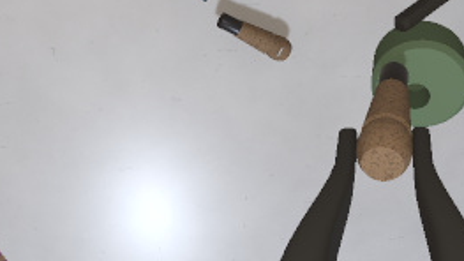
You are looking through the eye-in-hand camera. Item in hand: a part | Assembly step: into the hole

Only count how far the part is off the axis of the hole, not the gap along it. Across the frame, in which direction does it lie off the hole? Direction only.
left
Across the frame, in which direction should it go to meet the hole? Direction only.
right
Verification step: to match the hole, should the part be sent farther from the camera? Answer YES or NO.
YES
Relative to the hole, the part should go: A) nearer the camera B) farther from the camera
B
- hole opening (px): [415, 96]
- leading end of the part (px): [394, 73]
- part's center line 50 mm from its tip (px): [383, 154]
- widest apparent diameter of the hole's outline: 30 px
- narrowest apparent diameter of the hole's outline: 25 px
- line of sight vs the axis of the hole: 31°
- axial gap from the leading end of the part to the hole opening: 3 mm
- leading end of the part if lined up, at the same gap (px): [415, 100]
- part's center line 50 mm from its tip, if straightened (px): [390, 154]
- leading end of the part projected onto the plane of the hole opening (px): [394, 69]
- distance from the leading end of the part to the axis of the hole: 14 mm
